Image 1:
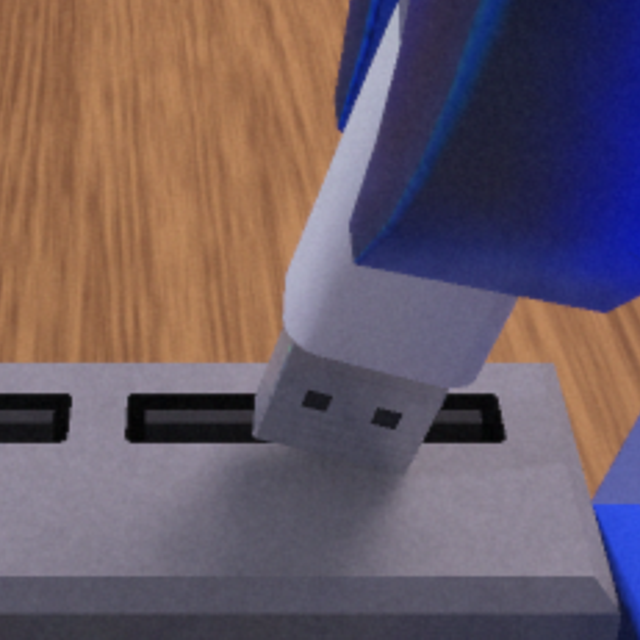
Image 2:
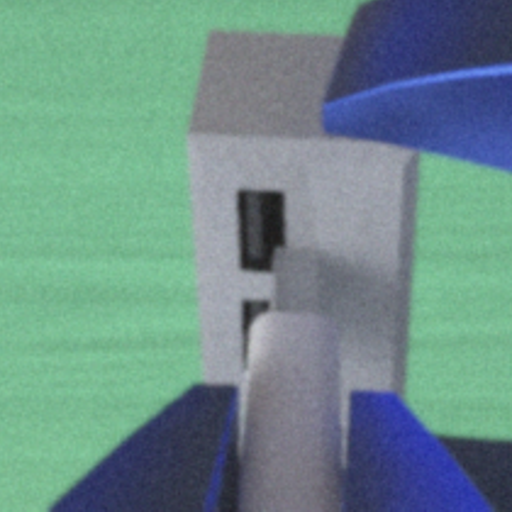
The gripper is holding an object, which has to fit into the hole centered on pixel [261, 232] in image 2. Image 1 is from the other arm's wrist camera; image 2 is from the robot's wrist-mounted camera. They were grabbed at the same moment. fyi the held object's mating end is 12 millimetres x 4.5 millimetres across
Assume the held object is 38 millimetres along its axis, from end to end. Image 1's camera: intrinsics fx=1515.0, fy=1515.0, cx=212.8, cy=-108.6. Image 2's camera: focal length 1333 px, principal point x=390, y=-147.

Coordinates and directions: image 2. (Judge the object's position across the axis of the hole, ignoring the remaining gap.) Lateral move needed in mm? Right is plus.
-4.0 mm
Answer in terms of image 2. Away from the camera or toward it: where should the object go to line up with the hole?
Toward it
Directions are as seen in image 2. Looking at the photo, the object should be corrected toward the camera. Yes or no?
Yes
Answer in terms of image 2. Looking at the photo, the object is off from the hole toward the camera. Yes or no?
No
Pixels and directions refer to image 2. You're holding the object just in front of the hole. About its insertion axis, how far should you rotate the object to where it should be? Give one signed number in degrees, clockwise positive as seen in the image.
-5°
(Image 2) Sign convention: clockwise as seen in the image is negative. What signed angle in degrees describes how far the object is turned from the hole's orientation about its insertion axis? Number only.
-5
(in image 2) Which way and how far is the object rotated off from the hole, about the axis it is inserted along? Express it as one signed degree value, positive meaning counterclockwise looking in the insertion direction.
-5°
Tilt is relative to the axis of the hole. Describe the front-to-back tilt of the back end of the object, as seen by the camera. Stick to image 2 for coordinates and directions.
Leaning toward the camera
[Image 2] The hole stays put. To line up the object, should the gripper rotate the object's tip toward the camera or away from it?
Rotate the tip 15° toward the camera.
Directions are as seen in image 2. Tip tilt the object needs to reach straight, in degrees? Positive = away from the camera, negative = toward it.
-15°
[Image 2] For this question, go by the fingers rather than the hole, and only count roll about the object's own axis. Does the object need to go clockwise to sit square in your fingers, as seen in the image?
No
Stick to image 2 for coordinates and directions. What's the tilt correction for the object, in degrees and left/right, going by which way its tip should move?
3° right
